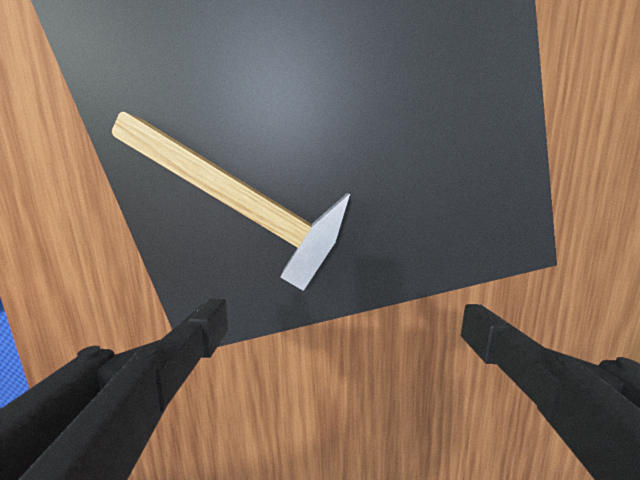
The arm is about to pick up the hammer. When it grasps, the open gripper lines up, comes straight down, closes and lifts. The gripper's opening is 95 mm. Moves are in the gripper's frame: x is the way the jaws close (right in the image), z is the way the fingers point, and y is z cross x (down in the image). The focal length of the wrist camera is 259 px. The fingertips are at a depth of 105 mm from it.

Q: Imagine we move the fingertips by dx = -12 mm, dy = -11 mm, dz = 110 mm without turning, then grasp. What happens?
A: It's held firmly, and lifts cleanly.

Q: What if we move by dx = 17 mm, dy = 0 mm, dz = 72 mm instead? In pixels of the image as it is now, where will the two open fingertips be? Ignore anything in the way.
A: [290, 263] and [431, 266]

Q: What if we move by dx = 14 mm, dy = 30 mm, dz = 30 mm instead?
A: [276, 339] and [451, 342]

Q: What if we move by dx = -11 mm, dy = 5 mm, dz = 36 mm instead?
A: [231, 291] and [405, 294]

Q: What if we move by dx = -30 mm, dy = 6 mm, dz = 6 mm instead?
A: [162, 320] and [382, 324]

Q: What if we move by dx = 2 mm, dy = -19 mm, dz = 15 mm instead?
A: [241, 259] and [455, 263]

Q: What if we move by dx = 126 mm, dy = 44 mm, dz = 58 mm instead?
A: [454, 337] and [599, 340]

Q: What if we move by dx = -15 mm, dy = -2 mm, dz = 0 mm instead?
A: [189, 310] and [424, 315]

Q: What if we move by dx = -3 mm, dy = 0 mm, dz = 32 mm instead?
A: [243, 285] and [425, 289]
